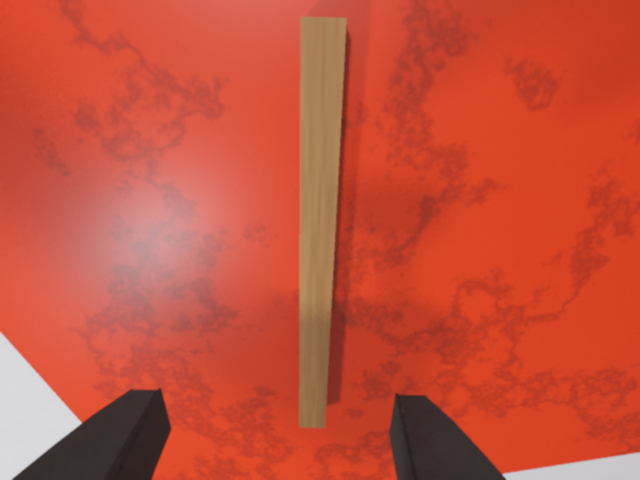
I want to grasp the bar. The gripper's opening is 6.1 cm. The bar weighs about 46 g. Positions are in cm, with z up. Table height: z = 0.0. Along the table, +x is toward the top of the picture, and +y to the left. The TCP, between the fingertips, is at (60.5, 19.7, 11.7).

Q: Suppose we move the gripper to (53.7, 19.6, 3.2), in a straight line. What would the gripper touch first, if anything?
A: Nothing

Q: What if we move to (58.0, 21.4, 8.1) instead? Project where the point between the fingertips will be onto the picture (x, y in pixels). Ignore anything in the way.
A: (248, 374)
